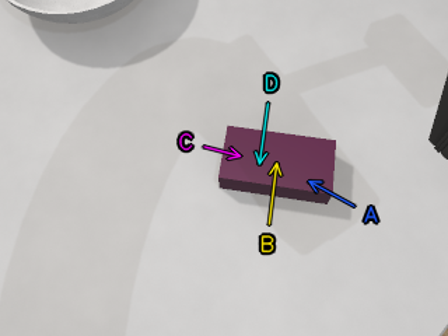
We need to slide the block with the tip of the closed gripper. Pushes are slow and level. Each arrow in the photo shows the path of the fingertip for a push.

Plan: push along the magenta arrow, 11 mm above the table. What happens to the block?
It slides along with almost no turn.
